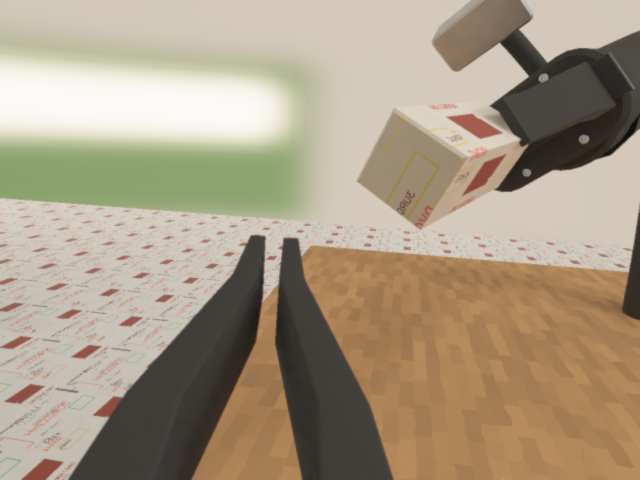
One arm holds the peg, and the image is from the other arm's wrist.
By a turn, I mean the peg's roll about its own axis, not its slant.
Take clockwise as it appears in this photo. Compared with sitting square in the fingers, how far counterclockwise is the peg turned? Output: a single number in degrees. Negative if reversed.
23.7

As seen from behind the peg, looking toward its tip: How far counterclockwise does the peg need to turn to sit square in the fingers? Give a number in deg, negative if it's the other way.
23.7

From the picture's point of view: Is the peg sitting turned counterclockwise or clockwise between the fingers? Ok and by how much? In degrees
23.7 deg counterclockwise

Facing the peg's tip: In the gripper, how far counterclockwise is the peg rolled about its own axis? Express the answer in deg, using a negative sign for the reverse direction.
23.7
